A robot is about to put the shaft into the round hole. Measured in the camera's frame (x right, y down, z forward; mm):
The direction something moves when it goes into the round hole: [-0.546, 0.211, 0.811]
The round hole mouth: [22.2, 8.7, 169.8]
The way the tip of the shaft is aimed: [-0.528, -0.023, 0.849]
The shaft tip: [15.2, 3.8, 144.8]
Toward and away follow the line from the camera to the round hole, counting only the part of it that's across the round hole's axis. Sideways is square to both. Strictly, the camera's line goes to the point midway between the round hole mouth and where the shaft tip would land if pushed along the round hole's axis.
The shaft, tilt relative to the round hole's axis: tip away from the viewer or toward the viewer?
away

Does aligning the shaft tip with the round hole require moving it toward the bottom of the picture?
yes

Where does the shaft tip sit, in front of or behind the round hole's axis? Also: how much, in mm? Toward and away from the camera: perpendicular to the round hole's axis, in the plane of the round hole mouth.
19.2 mm in front

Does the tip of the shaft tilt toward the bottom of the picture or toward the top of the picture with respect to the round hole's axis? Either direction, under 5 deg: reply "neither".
up
